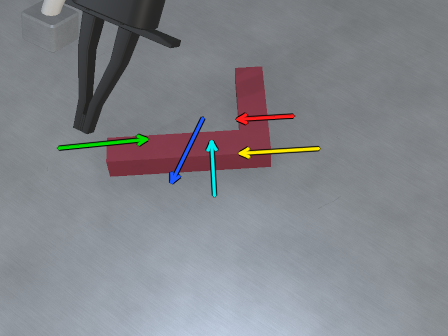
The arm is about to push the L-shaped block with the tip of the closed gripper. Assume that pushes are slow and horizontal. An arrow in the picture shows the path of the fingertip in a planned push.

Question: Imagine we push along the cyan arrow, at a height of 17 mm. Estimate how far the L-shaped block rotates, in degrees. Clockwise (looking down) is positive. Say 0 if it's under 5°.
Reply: 0
